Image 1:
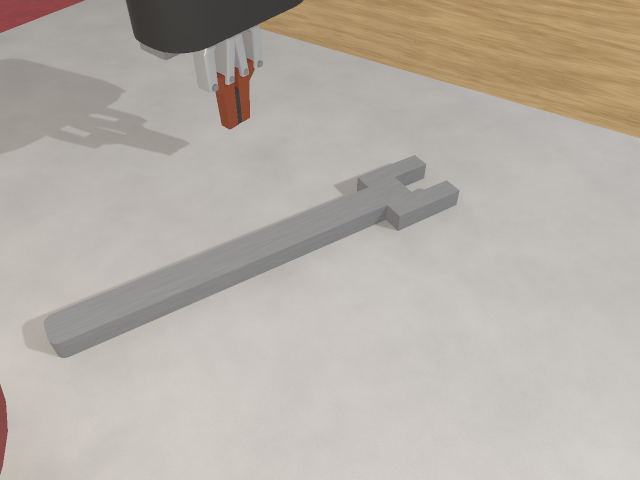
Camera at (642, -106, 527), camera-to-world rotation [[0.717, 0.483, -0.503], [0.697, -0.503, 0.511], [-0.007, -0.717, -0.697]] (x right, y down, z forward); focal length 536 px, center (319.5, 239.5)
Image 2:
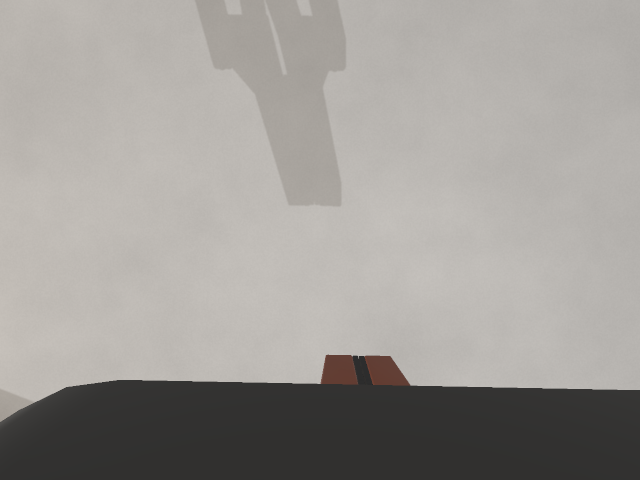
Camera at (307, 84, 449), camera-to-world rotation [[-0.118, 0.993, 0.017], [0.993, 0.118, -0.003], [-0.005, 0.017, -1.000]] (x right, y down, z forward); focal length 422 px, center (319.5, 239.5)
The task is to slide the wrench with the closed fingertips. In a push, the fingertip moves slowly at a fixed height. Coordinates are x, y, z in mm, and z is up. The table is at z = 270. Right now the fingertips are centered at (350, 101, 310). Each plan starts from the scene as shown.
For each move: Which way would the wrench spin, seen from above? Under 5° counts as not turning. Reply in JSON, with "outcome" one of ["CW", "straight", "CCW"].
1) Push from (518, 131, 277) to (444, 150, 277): {"outcome": "CCW"}
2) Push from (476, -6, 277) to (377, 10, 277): {"outcome": "CW"}
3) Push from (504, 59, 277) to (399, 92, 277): {"outcome": "CCW"}
